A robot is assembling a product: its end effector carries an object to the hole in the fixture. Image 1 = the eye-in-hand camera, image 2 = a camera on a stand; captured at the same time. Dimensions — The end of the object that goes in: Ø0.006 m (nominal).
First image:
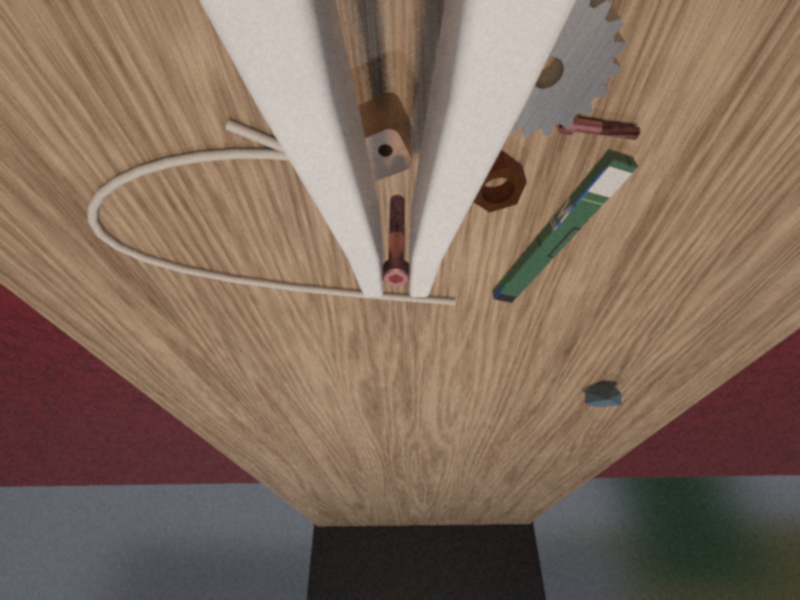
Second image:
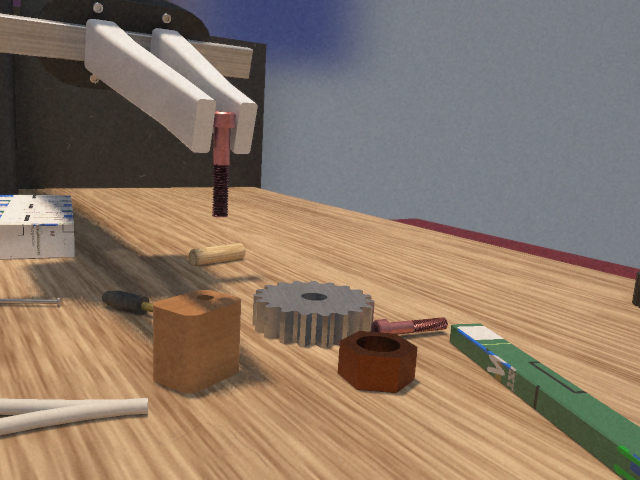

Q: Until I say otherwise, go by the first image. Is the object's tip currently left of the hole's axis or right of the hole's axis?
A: right

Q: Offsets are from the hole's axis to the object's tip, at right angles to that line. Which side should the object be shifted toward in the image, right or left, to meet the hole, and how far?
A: Left, 5.0 mm

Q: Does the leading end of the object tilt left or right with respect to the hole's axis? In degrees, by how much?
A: 1 degree right

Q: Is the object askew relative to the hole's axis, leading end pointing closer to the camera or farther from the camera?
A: closer
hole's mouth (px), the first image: (385, 150)
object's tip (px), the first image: (397, 199)
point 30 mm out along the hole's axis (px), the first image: (384, 198)
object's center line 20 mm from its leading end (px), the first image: (396, 239)
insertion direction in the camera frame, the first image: [-0.01, -0.82, 0.58]
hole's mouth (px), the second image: (205, 297)
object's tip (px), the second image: (220, 216)
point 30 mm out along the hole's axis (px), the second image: (206, 218)
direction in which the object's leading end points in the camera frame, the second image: [-0.06, 0.97, 0.22]
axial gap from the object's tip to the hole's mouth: 30.6 mm
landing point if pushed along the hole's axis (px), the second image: (217, 296)
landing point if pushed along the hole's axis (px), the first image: (397, 150)

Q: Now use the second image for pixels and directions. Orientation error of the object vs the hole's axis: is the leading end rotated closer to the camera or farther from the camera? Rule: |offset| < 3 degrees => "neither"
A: neither

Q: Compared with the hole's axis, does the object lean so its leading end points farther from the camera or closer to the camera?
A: farther
